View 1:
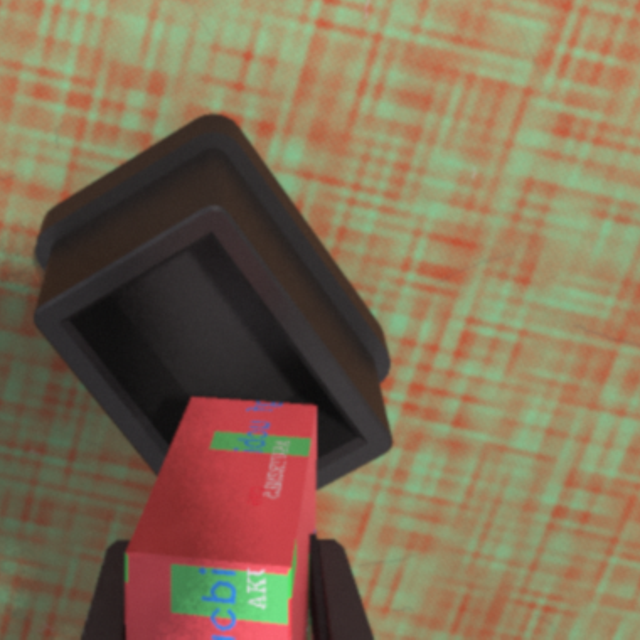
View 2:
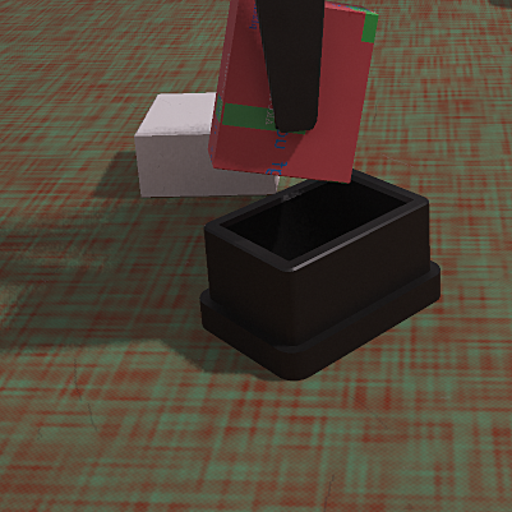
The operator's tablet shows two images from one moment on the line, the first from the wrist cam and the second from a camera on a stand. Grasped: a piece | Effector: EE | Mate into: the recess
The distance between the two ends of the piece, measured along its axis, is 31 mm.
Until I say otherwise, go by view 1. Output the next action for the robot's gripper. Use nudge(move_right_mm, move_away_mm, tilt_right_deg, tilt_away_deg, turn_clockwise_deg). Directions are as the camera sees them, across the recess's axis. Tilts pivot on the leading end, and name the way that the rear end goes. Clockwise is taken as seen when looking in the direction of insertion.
nudge(-3.7, -7.7, 8, 14, -33)

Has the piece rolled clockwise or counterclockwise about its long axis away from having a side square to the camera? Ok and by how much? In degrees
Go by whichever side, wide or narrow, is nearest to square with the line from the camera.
Counterclockwise, 12°
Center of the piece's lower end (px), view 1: (253, 517)
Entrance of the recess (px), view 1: (215, 383)
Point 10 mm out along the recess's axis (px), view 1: (216, 442)
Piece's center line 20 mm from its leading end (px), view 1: (226, 631)
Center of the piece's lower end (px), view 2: (277, 167)
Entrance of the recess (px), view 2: (317, 211)
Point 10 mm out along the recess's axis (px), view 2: (315, 164)
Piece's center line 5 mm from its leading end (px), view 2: (281, 140)
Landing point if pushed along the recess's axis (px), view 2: (281, 225)
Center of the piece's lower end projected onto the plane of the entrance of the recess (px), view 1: (249, 441)
